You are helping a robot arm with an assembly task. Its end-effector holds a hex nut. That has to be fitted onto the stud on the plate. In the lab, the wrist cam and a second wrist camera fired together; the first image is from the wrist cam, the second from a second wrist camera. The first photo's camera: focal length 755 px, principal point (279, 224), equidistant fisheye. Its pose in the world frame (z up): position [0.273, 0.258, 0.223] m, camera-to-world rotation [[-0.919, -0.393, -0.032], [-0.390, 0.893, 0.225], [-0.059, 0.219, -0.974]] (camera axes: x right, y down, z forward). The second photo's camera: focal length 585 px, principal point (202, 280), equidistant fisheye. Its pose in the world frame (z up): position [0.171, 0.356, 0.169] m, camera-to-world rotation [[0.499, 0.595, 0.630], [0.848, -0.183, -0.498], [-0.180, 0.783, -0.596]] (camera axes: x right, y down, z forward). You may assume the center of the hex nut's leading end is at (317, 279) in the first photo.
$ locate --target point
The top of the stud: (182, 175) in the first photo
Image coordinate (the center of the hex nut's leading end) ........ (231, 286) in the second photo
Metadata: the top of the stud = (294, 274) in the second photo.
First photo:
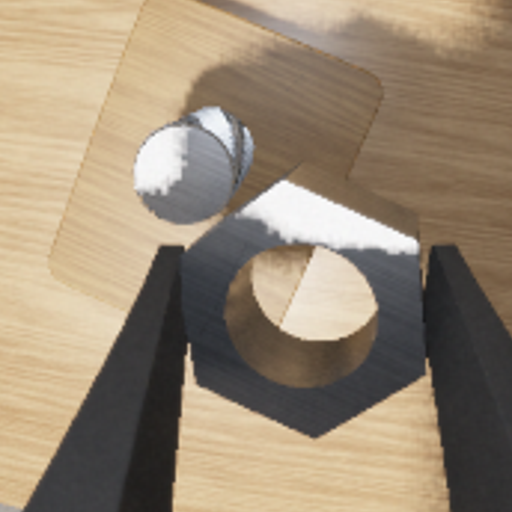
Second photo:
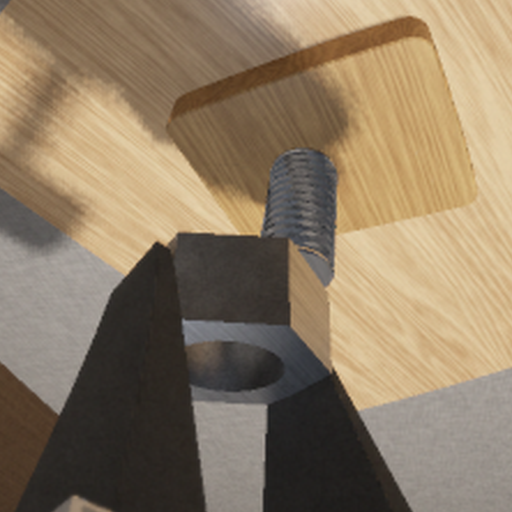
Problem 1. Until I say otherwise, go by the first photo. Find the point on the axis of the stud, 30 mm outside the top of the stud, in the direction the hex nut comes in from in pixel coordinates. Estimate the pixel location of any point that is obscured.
(152, 200)
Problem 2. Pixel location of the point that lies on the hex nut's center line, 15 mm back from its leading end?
(305, 306)
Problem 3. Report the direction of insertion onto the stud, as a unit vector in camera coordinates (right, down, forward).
[0.06, -0.22, 0.97]
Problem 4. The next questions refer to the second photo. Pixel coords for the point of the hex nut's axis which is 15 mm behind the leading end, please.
(227, 345)
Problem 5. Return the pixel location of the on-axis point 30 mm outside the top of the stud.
(284, 362)
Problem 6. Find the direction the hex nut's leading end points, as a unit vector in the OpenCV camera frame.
[0.08, -0.83, 0.56]
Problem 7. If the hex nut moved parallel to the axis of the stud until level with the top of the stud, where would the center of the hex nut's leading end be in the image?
(248, 196)
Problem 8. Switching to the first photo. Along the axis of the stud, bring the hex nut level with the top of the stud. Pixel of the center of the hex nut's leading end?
(318, 240)
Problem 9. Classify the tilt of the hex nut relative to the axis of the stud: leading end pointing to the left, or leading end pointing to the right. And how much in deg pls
6.8 degrees right
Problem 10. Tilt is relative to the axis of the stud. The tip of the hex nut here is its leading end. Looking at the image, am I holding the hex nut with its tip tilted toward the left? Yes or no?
No
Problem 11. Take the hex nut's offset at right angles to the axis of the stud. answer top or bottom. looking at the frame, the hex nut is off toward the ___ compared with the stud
bottom
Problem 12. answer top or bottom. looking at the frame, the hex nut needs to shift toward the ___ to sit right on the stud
top
